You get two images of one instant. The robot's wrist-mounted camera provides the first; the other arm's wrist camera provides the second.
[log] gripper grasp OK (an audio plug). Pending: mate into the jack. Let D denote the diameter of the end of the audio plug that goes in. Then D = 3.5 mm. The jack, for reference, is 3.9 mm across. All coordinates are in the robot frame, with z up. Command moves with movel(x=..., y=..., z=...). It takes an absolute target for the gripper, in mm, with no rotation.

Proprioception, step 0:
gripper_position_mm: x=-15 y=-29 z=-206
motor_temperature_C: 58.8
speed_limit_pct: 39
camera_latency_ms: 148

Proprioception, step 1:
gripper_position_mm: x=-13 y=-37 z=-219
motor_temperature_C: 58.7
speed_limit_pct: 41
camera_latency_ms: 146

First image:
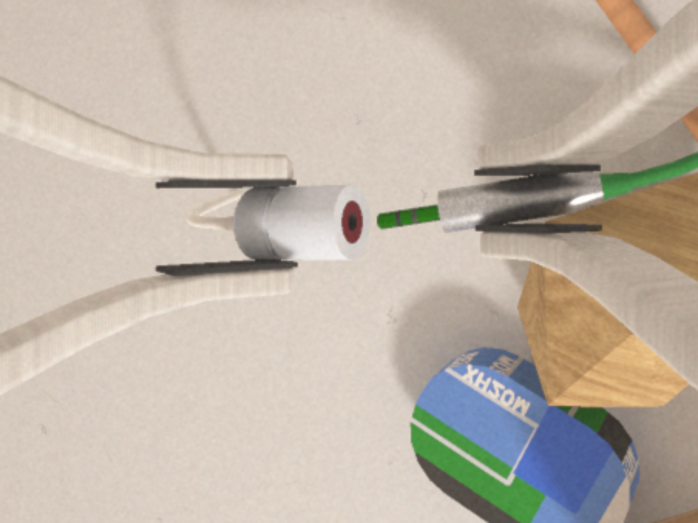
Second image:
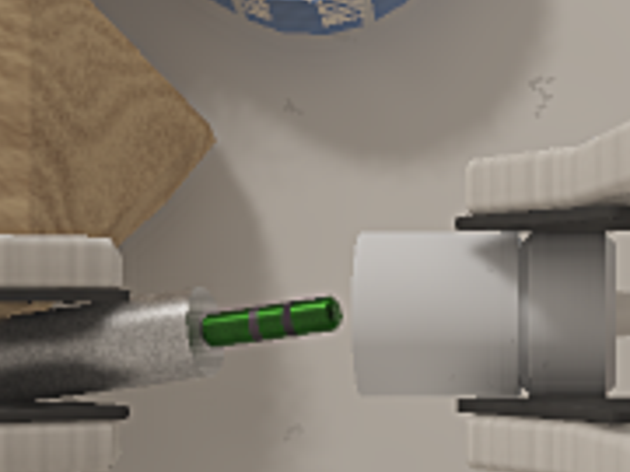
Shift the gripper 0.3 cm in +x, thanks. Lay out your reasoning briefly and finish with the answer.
Now at x=-13 y=-37 z=-219
Move by x=3 y=0 z=0
x: -13 + 3 = -10
y: -37 + 0 = -37
z: -219 + 0 = -219
Final answer: movel(x=-10, y=-37, z=-219)
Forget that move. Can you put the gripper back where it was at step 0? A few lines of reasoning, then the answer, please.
Now at x=-13 y=-37 z=-219
Move by x=-2 y=8 z=13
x: -13 - 2 = -15
y: -37 + 8 = -29
z: -219 + 13 = -206
Final answer: movel(x=-15, y=-29, z=-206)
